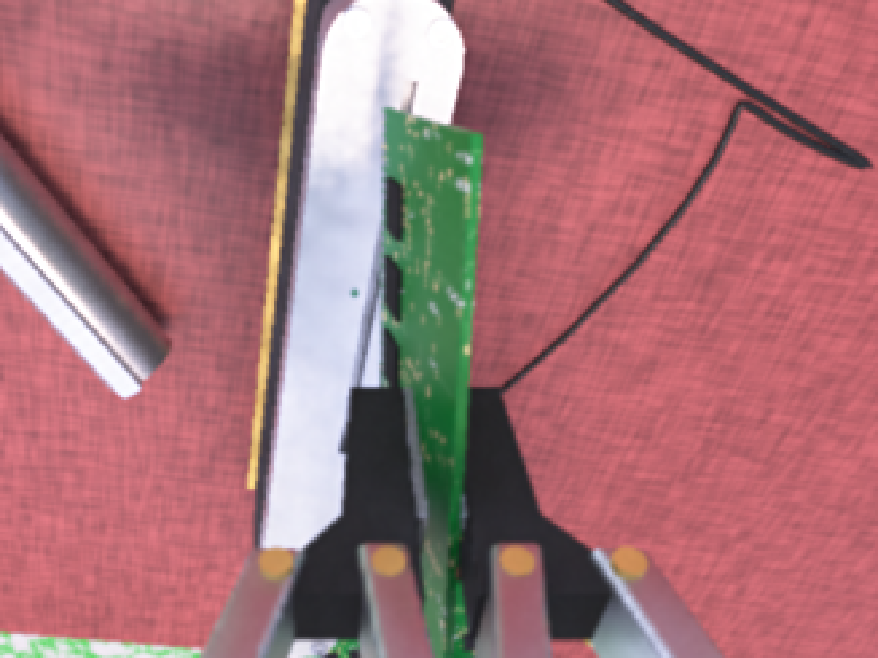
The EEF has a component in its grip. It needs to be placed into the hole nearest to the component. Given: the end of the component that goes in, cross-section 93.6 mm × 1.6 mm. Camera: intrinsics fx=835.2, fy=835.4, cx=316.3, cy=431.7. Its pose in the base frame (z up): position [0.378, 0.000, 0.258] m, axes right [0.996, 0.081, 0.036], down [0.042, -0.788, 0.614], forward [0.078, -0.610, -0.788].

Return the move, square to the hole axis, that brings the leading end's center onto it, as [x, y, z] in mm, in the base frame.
[0.0, -0.2, 0.0]

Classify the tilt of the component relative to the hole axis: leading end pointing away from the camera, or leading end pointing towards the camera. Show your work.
If it were straight, the component would be seen about 33° from end-on
It's seen about 21° from end-on
Its rear end leans 33 - 21 = 12° towards the camera, so its leading end points away from the camera
So: Away

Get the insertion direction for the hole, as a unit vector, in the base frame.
[0.00, 0.00, -1.00]

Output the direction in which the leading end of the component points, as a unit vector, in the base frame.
[-0.04, -0.24, -0.97]

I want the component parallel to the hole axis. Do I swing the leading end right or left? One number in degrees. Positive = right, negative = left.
6

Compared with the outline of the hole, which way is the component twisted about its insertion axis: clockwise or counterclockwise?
It's twisted counterclockwise.

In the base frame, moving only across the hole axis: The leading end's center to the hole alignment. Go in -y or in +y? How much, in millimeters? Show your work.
Move right ≈ -0.1 mm, along [0.96, 0.28, 0.00]
Move away from the camera ≈ 0.2 mm, along [0.28, -0.96, 0.00]
y: -0.1 × 0.28 + 0.2 × -0.96 = -0.2 mm
So: -y, 0.2 mm
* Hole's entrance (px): (372, 294)
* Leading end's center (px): (383, 350)
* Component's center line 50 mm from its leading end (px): (439, 453)
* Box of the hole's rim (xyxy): [338, 85, 417, 449]
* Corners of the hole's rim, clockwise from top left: (403, 85), (417, 87), (349, 449), (338, 449)
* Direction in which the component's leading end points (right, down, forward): [-0.10, -0.40, 0.91]
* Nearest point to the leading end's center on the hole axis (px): (382, 350)
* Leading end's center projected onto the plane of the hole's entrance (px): (372, 293)
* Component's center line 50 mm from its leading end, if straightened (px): (414, 518)
